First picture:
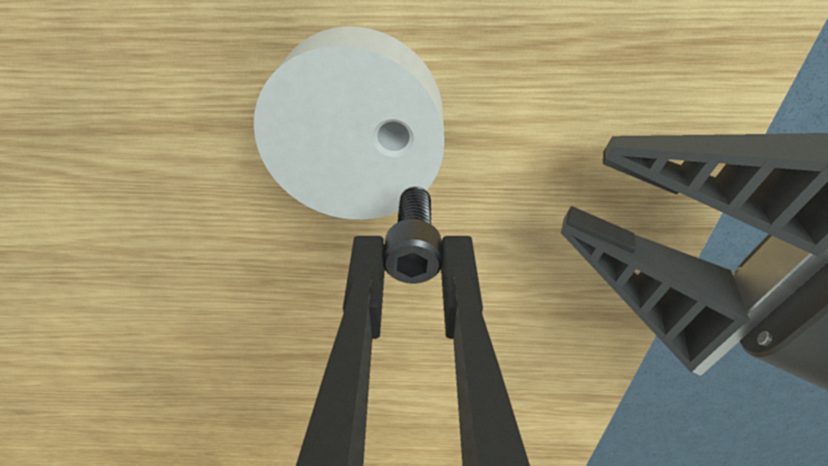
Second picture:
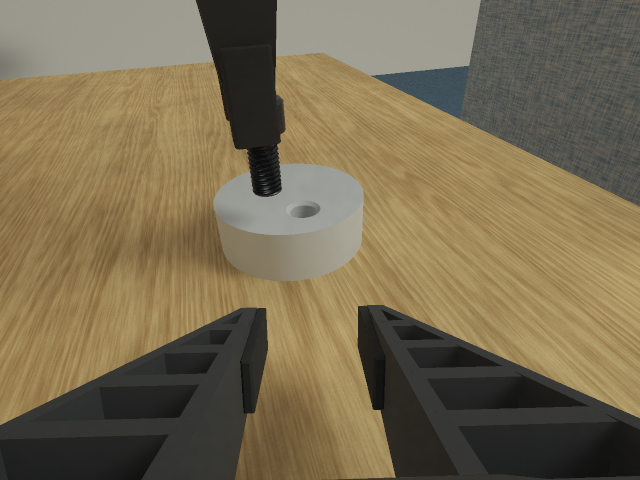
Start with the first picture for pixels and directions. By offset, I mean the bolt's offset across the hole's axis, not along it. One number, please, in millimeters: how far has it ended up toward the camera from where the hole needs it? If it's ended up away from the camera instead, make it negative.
-15.2 mm

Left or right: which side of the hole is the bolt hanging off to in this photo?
right
